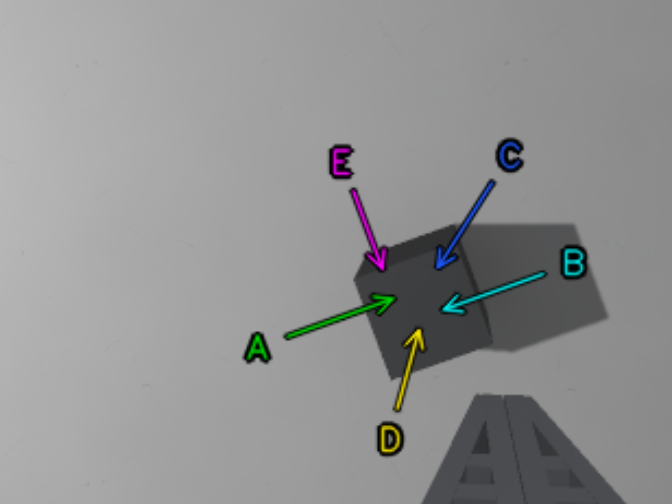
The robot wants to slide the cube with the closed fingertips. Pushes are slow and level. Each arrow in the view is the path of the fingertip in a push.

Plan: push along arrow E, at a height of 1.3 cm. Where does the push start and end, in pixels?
From [353, 190] to [382, 268]

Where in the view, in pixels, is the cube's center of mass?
[424, 296]

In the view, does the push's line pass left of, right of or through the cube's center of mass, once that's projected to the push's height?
Left of it

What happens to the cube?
It slides, and turns counterclockwise by about 10° (seen from above).
